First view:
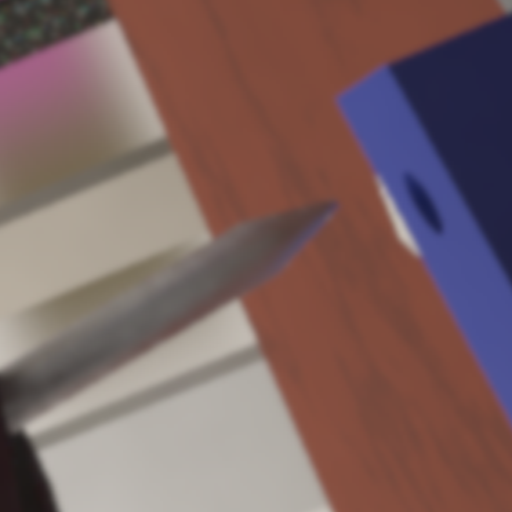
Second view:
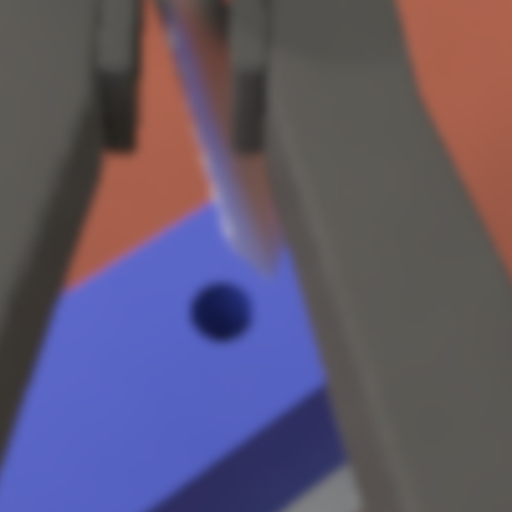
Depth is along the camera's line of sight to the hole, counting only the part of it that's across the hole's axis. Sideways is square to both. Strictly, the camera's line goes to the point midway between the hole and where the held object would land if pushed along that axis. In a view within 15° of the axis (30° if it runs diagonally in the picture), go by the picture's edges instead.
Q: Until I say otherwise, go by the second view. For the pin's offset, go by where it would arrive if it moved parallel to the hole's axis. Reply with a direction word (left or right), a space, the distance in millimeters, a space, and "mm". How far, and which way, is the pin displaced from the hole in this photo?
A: right 5 mm

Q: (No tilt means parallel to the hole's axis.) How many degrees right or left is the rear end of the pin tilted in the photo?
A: 10° left.

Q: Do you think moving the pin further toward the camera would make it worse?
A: Yes

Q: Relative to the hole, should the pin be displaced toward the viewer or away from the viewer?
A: Away from the viewer
